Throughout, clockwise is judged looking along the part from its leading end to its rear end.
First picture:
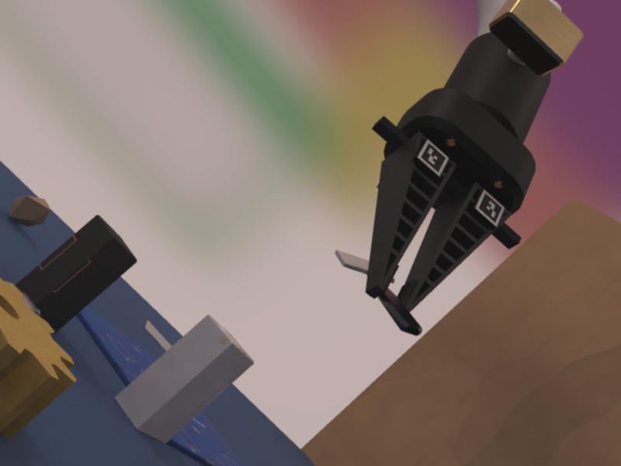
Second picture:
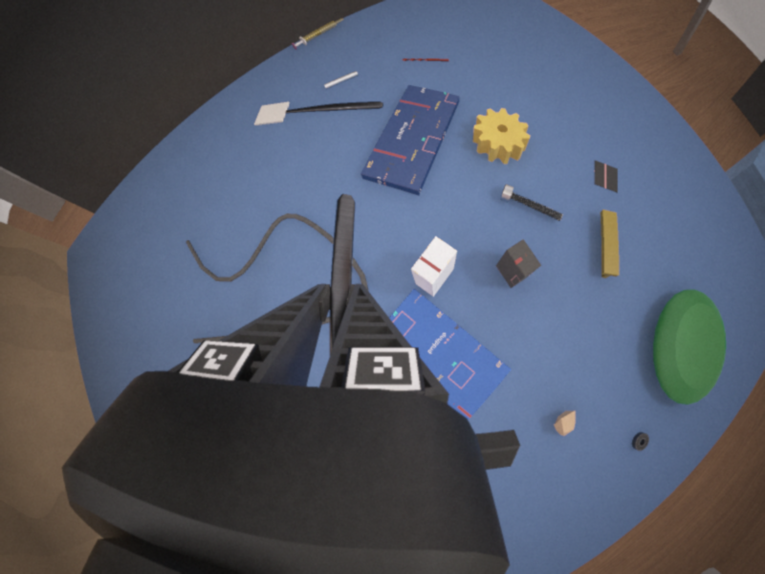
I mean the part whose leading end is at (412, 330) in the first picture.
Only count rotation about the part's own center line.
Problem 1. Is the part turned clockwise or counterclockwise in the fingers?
Counterclockwise

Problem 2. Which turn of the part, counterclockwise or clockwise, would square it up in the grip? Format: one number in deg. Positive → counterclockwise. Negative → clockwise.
-21
